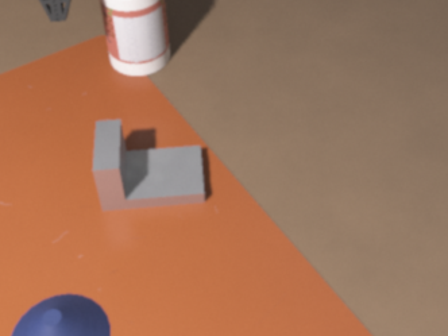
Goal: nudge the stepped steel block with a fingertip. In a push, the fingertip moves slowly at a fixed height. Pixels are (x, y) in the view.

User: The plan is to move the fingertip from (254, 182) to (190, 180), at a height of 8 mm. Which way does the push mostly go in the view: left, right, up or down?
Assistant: left

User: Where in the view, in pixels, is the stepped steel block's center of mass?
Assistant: (134, 170)

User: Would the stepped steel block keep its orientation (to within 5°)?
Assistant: Yes
